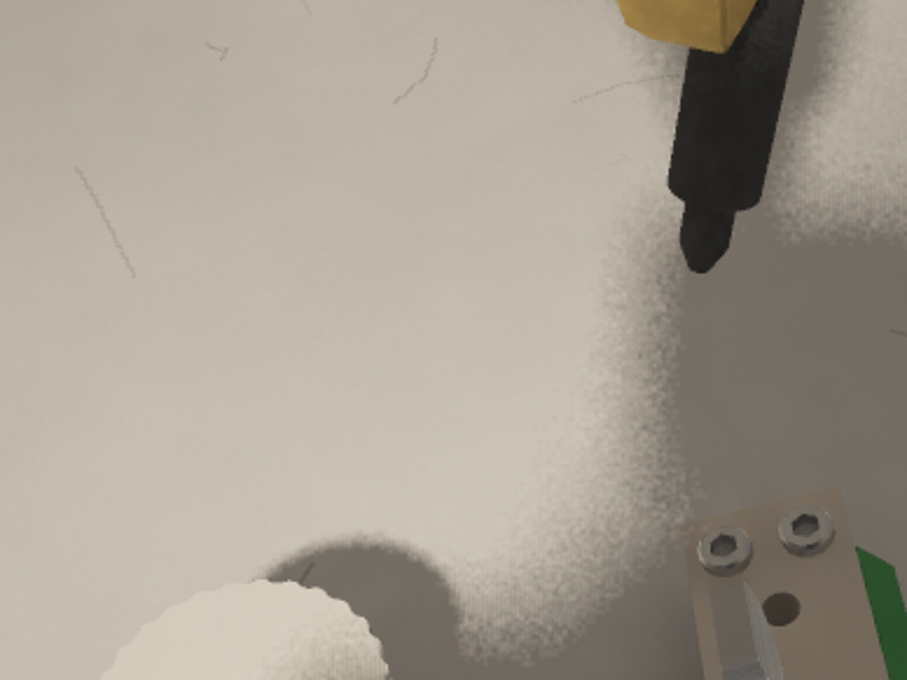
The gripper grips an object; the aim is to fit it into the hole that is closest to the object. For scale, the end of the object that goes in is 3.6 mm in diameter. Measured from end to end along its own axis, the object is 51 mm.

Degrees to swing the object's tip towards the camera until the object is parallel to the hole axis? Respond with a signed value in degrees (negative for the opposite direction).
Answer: -7
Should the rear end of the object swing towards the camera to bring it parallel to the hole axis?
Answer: yes
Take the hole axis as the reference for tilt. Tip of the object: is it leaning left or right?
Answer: Left.
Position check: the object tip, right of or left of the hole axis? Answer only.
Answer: right
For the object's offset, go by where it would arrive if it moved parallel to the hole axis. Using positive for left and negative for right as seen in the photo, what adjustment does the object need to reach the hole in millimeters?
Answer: +2 mm
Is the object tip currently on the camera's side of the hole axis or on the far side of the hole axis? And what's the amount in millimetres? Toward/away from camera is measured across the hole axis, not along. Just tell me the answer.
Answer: camera's side, 2 mm
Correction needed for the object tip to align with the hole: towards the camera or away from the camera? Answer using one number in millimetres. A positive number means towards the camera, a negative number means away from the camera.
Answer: -2
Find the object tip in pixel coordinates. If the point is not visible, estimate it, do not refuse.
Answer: x=699, y=267
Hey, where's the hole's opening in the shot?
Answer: x=780, y=609
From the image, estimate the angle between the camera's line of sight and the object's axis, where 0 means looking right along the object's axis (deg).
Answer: 60°
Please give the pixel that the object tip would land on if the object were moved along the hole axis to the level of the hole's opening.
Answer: x=808, y=619
